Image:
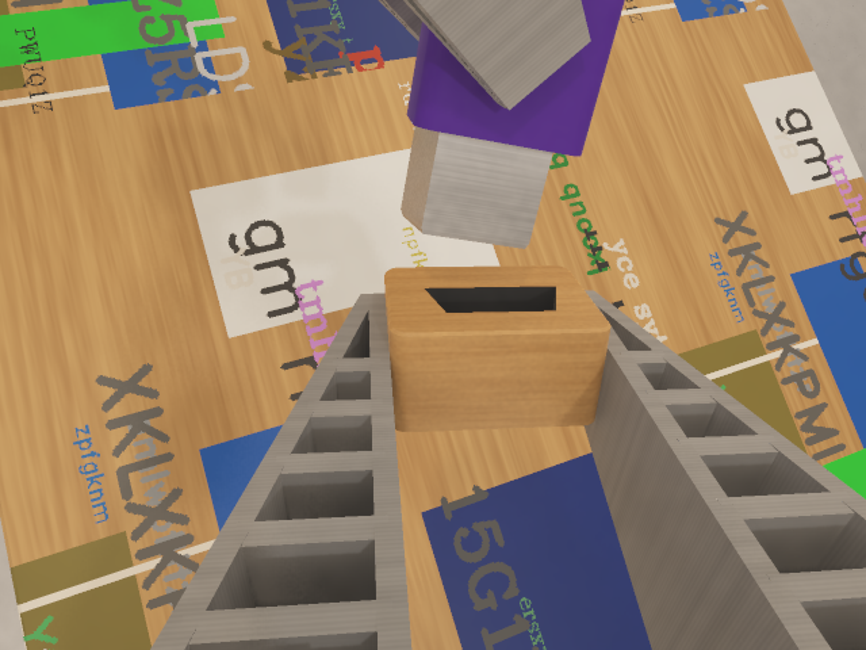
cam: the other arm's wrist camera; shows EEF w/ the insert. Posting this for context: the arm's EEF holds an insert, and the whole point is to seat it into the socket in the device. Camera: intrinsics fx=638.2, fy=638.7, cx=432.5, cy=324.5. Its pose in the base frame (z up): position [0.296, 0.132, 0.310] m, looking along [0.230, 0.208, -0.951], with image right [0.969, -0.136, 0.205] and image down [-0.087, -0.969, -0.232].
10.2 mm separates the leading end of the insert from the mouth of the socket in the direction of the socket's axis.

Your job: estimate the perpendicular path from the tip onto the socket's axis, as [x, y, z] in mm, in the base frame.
[4.3, -0.7, 0.8]
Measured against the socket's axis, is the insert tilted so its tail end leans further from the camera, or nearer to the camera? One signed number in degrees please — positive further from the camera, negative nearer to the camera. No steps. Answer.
3
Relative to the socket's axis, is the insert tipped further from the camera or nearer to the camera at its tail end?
further
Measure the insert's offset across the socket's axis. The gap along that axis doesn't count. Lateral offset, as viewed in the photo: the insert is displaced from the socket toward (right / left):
Left
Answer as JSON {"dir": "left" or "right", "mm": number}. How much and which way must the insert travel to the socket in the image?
{"dir": "right", "mm": 4}
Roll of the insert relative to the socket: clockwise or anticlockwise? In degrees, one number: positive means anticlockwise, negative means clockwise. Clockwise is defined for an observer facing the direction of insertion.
1
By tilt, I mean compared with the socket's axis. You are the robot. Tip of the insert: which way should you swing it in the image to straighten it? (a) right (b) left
a
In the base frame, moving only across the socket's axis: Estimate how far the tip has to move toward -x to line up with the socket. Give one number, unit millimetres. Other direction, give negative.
-4
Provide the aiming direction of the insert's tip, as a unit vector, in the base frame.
[-0.17, -0.76, -0.63]
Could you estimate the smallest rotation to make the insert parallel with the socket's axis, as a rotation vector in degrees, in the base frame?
[0, -6, 7]
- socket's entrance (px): x=495, y=299
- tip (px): x=469, y=233
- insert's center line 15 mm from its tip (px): x=493, y=125
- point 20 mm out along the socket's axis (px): x=506, y=164
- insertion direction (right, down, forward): [-0.03, 0.89, 0.45]
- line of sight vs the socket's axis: 66°
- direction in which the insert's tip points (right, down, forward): [-0.19, 0.90, 0.40]
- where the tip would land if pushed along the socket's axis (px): x=466, y=298
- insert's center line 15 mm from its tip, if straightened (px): x=475, y=124
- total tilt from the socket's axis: 10°
